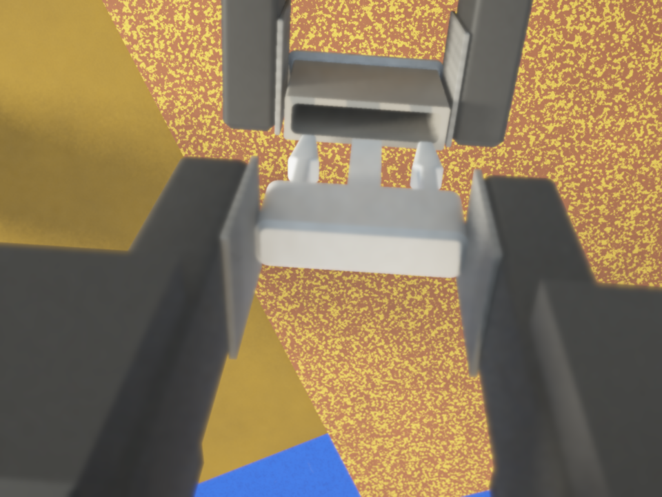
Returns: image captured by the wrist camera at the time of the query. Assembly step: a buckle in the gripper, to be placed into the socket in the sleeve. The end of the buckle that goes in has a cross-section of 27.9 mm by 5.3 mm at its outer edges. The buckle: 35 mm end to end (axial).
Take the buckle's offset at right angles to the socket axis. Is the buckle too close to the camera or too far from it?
Too far

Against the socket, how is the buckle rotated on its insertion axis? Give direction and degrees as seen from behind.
Anticlockwise 2.0°

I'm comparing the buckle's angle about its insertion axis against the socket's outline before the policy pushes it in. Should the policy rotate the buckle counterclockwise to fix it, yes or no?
No.

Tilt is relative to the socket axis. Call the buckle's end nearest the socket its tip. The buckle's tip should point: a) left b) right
a

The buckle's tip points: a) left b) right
b
